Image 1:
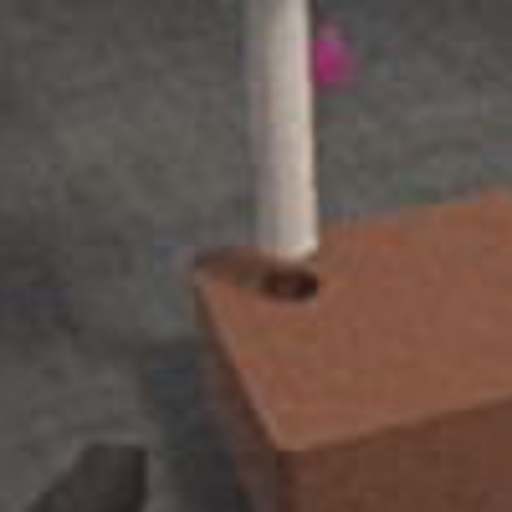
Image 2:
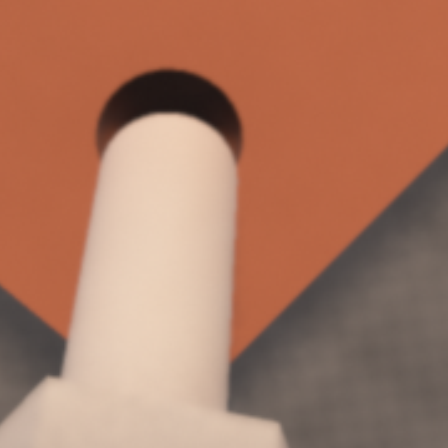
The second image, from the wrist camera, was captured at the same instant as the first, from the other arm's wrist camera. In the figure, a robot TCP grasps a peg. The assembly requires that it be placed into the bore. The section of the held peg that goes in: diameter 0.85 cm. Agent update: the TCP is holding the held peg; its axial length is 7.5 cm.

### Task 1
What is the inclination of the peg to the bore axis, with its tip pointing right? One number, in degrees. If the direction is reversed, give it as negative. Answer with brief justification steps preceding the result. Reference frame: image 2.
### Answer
Tip at (168, 178)
30 mm back along its center line: (143, 397)
If it were straight, that would be at (144, 395)
The difference has a component of 1.4 px left
At about 19.81 px/mm, that's 1.4 / 19.81 = 0.1 mm
Its back end leans asin(0.1 / 30) = 0° that way
Answer: 0
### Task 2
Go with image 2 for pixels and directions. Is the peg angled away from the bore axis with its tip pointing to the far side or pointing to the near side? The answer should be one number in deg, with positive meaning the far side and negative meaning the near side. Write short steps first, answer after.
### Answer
Tip at (168, 178)
30 mm back along its center line: (143, 397)
If it were straight, that would be at (144, 395)
The difference has a component of 1.4 px to the far side
At about 17.9 px/mm, that's 1.4 / 17.9 = 0.1 mm
Its back end leans asin(0.1 / 30) = 0° that way
Answer: 0
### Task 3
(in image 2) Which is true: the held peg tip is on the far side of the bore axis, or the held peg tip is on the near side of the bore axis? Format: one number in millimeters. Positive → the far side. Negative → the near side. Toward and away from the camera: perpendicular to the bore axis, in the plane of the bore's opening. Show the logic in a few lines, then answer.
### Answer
Image 2: tip at (168, 178), bore at (169, 138)
Image 1: tip at (288, 243), bore at (290, 285)
Let g be the gap along the axis, d the offset away from image 2's camera, and s the offset to the right in image 2
s ≈ 0.2 mm
In image 2 it looks 2.5 mm out along the axis: 0.35 g + 0.94 d = 2.5
In image 1 it looks 6.3 mm out along the axis: 0.84 g + 0.34 d - 0.42 s = 6.3
Solving: g = 7.7 mm, d = -0.2 mm
Answer: -0.2
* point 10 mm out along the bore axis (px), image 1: (287, 230)
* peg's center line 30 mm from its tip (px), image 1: (277, 61)
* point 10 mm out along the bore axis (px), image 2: (163, 196)
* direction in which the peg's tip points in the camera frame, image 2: [-0.02, -0.32, 0.95]
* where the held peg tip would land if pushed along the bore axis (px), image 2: (173, 134)
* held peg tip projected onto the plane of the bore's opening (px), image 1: (291, 287)
